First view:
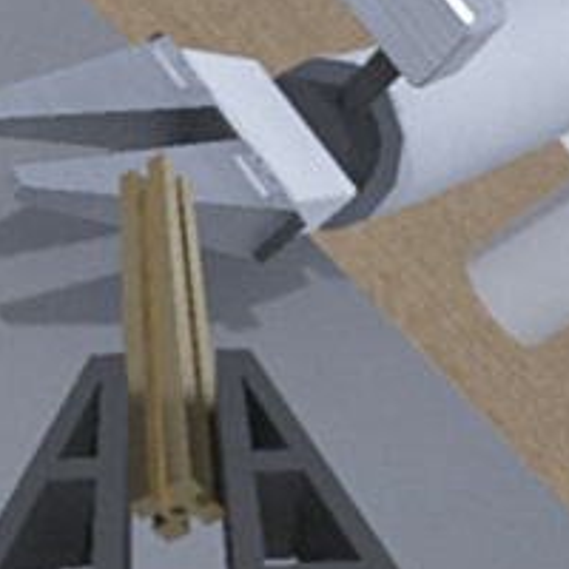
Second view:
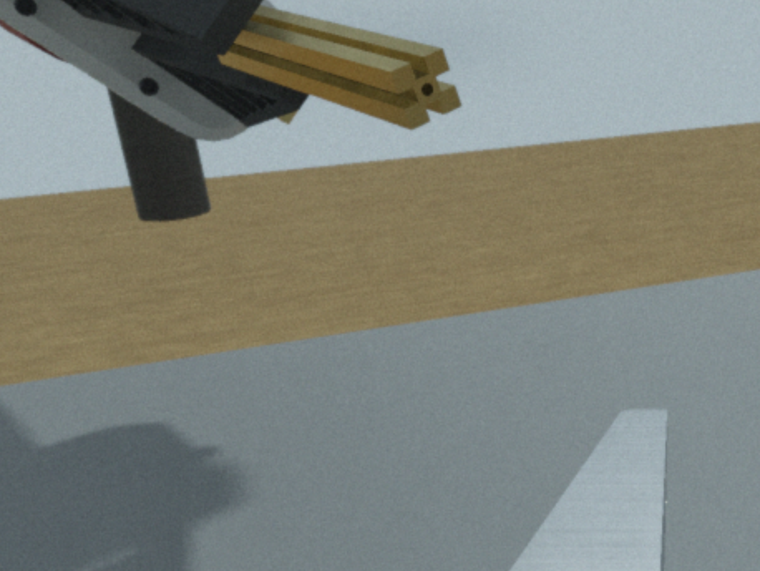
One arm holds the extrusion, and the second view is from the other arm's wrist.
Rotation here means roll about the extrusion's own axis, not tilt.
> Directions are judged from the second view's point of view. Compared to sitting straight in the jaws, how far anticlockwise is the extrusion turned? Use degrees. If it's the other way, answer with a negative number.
-31
